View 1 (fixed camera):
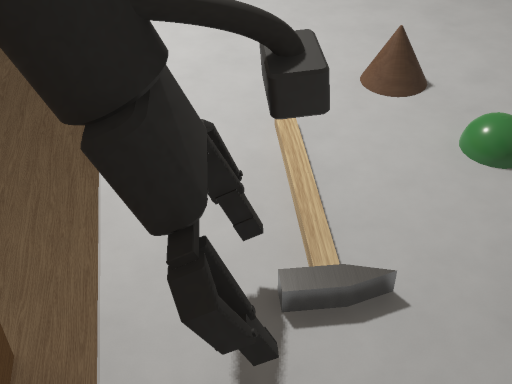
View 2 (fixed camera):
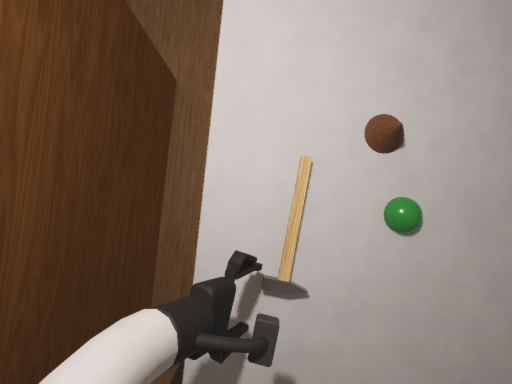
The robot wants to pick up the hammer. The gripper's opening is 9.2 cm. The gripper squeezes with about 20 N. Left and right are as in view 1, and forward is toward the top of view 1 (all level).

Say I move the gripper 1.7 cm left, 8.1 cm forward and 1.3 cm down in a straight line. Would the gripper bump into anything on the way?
No
